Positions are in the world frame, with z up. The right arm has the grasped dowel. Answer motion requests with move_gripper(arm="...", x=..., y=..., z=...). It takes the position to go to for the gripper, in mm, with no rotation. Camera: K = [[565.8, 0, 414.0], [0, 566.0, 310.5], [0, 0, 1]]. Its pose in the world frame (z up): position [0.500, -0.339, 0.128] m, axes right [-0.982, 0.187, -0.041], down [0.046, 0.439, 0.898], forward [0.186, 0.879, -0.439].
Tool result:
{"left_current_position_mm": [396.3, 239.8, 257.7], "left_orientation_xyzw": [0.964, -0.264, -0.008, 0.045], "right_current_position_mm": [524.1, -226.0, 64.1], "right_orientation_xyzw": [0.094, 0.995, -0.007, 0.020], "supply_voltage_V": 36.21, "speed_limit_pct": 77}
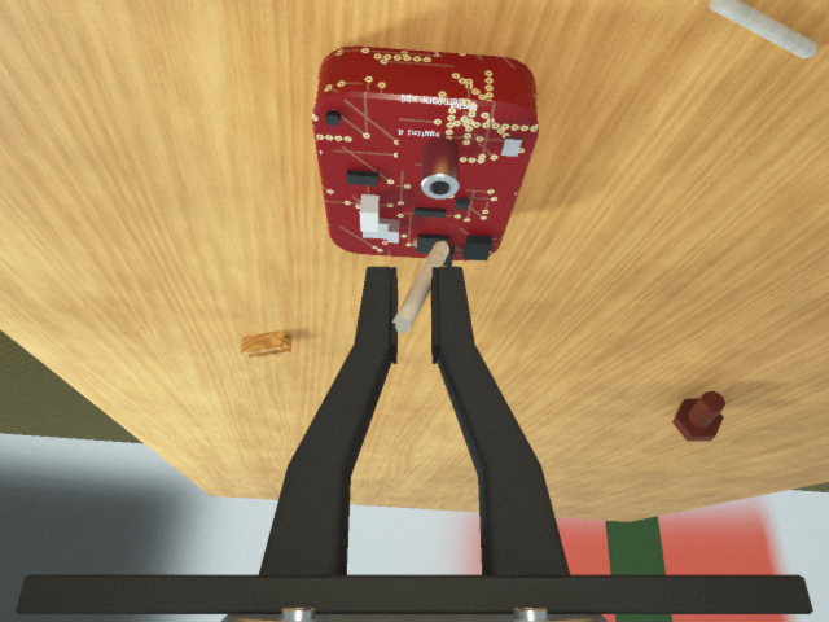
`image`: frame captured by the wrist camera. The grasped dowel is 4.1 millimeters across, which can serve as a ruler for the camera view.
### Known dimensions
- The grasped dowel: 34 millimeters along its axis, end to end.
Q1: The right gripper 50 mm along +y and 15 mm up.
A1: move_gripper(arm="right", x=524.1, y=-176.0, z=79.1)
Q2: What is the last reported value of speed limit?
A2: 77%
